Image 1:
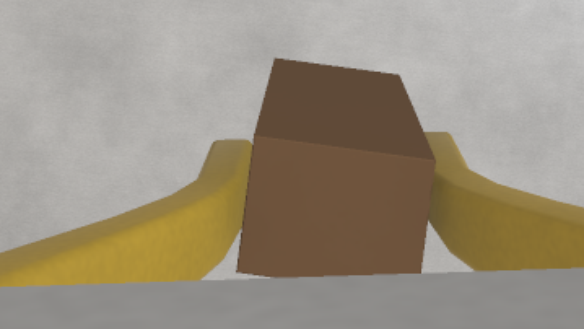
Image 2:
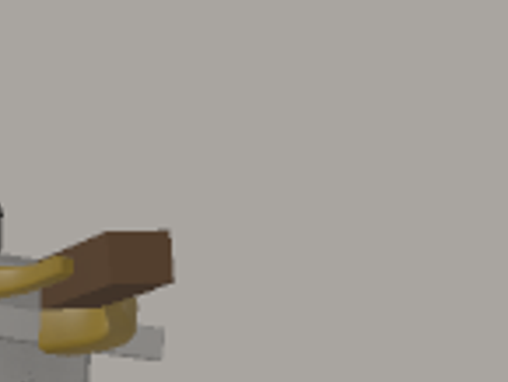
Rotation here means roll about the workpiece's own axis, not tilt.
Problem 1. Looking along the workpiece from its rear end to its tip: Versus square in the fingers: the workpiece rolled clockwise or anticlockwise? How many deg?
Clockwise, 10°
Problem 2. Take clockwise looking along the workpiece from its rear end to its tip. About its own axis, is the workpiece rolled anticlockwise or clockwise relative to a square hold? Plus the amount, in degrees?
Clockwise, 10°
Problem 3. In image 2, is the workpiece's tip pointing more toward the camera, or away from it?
Toward
